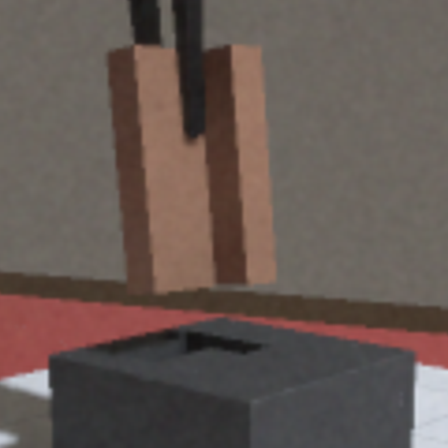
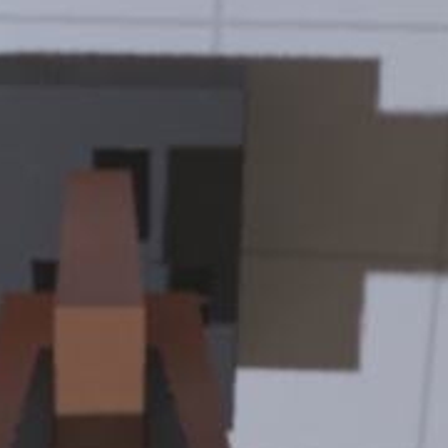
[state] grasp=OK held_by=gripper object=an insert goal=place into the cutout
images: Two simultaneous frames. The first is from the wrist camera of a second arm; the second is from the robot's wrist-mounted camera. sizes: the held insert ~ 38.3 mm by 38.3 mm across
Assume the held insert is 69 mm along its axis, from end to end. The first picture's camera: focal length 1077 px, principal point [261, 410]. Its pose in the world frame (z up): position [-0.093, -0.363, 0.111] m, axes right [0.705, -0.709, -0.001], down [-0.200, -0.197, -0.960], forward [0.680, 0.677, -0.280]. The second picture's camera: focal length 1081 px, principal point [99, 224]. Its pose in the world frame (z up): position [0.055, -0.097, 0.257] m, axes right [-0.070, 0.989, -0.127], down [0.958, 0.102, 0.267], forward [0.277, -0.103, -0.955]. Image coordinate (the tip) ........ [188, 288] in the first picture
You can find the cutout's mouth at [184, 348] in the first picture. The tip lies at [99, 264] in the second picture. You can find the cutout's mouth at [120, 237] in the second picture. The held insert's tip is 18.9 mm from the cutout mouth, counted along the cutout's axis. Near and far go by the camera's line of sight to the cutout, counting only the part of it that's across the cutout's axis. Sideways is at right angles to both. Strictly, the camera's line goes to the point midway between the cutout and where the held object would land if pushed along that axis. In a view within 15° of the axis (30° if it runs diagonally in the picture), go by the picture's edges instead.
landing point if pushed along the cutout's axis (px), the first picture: [189, 349]
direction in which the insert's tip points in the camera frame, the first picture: [0.07, 0.98, 0.17]
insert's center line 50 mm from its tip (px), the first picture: [174, 119]
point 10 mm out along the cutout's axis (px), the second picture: [115, 251]
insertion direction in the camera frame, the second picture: [0.13, -0.27, 0.96]
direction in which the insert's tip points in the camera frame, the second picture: [0.00, -0.31, 0.95]
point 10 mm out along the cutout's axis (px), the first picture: [183, 316]
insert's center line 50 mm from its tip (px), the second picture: [99, 376]
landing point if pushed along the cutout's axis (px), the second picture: [110, 237]
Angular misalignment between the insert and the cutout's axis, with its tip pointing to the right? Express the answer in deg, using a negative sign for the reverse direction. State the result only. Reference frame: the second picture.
-8
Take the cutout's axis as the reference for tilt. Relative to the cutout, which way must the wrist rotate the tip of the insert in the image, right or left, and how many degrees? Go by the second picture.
Right, 8 degrees
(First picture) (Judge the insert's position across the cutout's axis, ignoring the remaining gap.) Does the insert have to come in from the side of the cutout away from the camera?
No
